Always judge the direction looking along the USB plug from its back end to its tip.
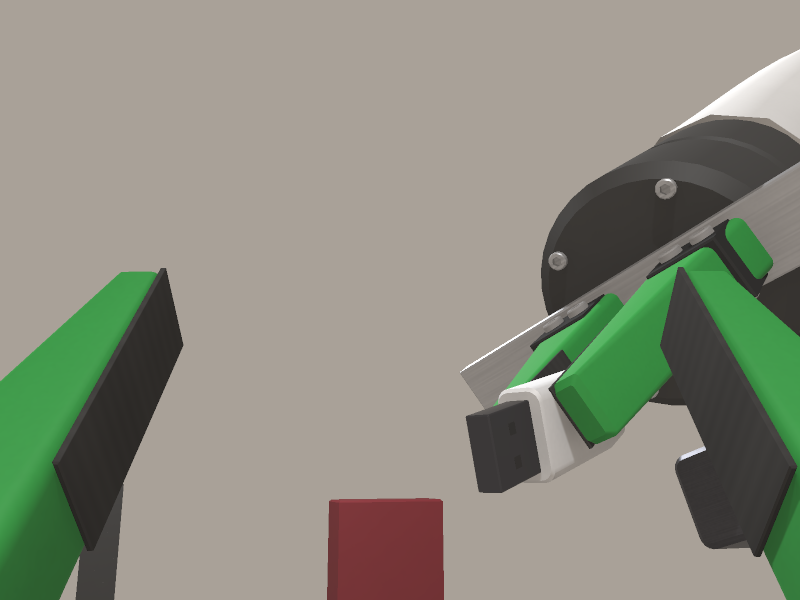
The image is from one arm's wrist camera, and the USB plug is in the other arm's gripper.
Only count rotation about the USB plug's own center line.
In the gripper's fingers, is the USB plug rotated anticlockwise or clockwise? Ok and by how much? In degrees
anticlockwise, 20°
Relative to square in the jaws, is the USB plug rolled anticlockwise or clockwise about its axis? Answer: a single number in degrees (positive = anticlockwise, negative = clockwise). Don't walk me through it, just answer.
20
